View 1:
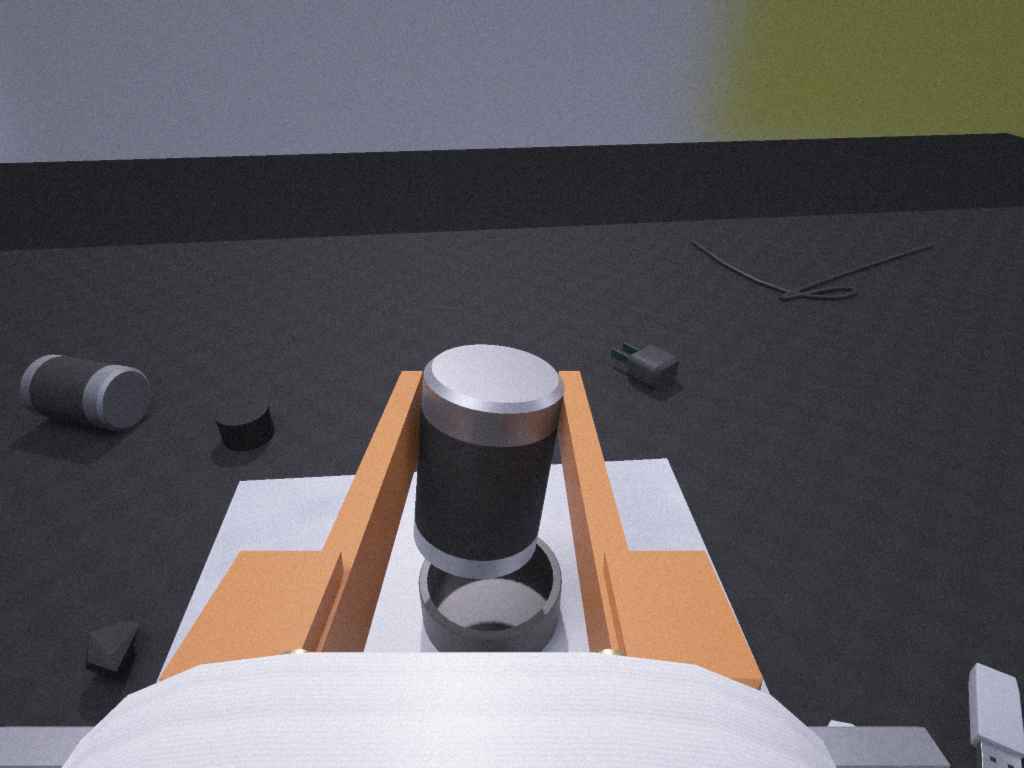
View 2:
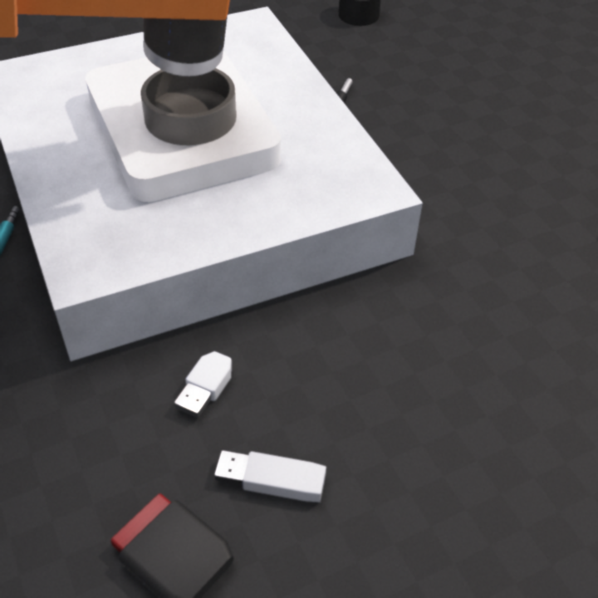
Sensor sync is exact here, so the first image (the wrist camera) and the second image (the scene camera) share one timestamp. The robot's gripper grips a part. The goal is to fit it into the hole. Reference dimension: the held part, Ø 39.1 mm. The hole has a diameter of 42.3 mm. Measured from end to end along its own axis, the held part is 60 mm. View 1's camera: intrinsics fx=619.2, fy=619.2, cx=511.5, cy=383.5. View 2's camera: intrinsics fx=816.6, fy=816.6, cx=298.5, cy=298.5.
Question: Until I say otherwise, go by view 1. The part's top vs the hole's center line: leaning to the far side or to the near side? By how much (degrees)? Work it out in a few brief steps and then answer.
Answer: If it were straight, the part would be seen about 42° from end-on
It's seen about 49° from end-on
Its top leans 49 - 42 = 7° to the far side, so its leading end points to the near side
=> far side, 7 degrees

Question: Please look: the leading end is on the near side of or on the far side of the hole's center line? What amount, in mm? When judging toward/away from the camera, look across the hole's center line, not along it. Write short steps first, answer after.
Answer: View 1: leading end at (475, 538), hole at (490, 575)
View 2: leading end at (183, 53), hole at (188, 89)
Let g be the gap along the axis, d the offset away from view 1's camera, and s the offset to the right in view 1
s ≈ -4.5 mm
In view 1 it looks 11.5 mm out along the axis: 0.63 g + 0.78 d + 0.01 s = 11.5
In view 2 it looks -0.6 mm across the axis (right is positive): 0.97 d + 0.25 s = -0.6
Solving: g = 17.7 mm, d = 0.5 mm
=> far side, 0.5 mm

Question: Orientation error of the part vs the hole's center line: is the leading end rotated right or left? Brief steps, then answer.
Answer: Leading end at (475, 538)
50 mm back along its center line: (491, 401)
If it were straight, that would be at (468, 412)
The difference has a component of 23.4 px right
At about 3.6 px/mm, that's 23.4 / 3.6 = 6.5 mm
Its top leans asin(6.5 / 50) = 7° that way, so its leading end points left
=> left

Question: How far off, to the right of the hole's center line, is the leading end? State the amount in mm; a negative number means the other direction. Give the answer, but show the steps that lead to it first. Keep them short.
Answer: Leading end at (475, 538), hole at (490, 575)
Gap along the axis ≈ 17.8 mm
Pushed straight in, it lands at (476, 574)
Its miss has a component of 13.5 px left
Scale that way ≈ 2.99 px/mm
Offset = 13.5 / 2.99 = 4.5 mm
=> -4.5
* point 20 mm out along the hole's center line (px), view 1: (489, 533)
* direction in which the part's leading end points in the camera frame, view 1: [-0.12, 0.88, 0.45]
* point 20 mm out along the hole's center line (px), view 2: (184, 54)
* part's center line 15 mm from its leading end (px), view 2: (184, 27)
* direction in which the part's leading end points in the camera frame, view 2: [-0.17, 0.59, 0.79]
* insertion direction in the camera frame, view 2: [-0.02, 0.66, 0.75]
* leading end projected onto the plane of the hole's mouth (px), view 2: (186, 84)
